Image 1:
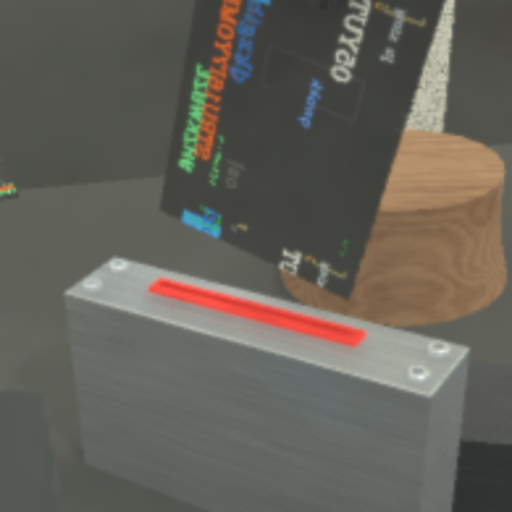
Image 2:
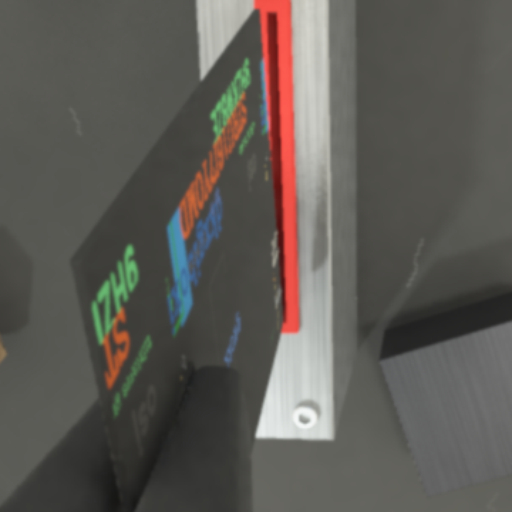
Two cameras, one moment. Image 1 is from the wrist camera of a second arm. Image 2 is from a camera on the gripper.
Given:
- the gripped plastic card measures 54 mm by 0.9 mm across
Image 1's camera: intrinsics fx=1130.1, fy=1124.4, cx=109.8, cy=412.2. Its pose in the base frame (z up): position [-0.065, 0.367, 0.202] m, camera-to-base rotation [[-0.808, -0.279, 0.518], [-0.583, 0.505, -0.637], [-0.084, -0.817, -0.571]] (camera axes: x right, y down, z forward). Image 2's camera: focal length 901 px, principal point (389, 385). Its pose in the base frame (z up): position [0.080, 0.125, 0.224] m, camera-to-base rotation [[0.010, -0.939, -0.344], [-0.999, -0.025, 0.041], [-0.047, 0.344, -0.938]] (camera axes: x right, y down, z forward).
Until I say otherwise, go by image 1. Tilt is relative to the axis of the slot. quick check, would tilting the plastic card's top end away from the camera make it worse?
no
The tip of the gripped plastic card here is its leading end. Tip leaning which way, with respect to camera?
Away from the camera.
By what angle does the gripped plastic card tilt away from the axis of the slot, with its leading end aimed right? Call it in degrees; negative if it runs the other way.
-12
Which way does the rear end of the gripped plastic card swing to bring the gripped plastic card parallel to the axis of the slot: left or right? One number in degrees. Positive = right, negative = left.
-12
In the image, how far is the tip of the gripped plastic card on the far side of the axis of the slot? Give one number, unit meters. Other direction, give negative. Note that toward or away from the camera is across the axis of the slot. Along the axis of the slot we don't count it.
0.001
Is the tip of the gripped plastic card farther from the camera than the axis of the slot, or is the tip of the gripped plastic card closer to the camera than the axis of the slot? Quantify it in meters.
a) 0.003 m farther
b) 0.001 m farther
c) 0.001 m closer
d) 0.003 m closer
b
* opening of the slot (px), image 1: (252, 307)
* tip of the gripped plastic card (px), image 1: (250, 253)
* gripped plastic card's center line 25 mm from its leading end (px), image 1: (272, 163)
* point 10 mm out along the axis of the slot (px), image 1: (251, 271)
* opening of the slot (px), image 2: (277, 176)
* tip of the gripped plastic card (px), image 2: (270, 182)
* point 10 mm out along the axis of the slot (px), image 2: (267, 183)
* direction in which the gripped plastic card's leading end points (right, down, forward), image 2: [0.02, -0.55, 0.83]
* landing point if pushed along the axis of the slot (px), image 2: (283, 171)
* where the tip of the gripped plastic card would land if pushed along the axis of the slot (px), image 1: (251, 304)
